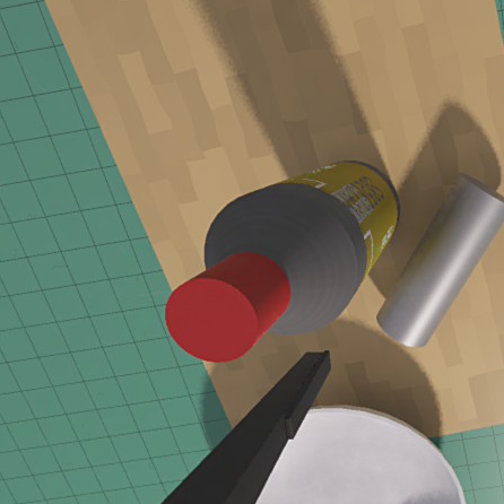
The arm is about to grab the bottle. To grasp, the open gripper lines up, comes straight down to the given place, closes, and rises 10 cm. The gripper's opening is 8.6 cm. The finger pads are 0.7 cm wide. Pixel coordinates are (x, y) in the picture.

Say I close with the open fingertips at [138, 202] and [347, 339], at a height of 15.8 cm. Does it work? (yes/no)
yes
